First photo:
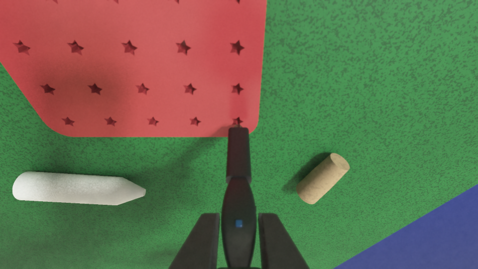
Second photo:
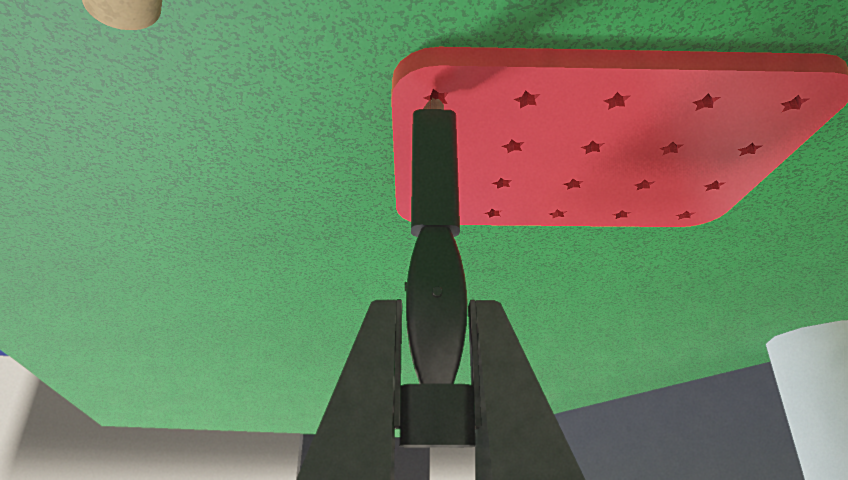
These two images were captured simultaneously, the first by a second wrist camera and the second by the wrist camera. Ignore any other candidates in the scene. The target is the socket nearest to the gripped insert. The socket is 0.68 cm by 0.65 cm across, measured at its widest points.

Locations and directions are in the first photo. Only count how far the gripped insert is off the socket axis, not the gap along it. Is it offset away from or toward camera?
Away

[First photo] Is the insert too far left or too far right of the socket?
right

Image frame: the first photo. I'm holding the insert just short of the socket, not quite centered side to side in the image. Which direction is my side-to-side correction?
Leftward.
